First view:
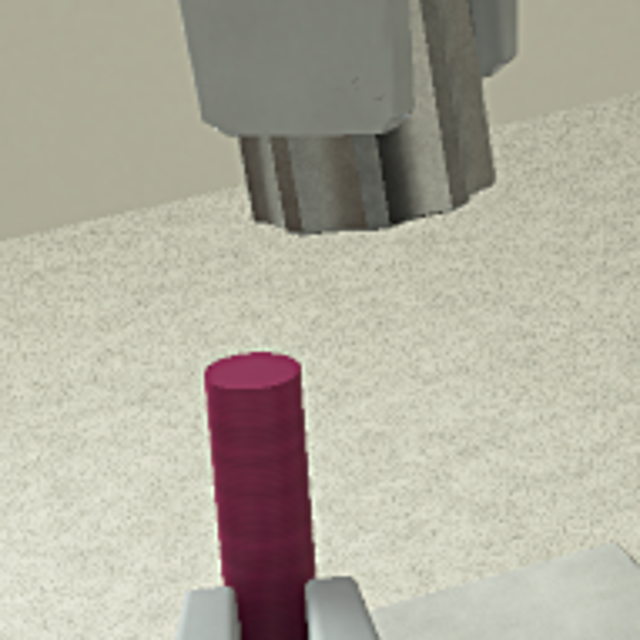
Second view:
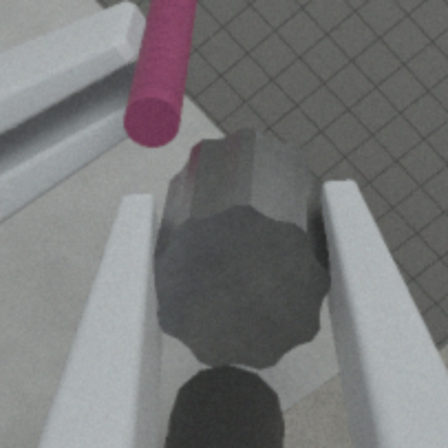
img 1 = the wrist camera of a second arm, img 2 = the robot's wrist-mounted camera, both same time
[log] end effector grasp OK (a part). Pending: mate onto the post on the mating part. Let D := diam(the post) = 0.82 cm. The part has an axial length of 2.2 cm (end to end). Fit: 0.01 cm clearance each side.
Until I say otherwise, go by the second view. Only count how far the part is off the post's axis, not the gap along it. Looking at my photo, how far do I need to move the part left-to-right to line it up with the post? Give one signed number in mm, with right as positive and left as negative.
-14 mm

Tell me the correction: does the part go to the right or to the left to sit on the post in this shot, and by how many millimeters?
To the left, 14 millimeters

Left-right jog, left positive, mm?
14 mm

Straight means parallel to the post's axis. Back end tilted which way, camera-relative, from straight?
Toward the camera.

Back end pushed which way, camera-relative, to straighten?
Away from the camera.

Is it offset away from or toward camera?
Away

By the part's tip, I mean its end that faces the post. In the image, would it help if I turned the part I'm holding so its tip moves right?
No
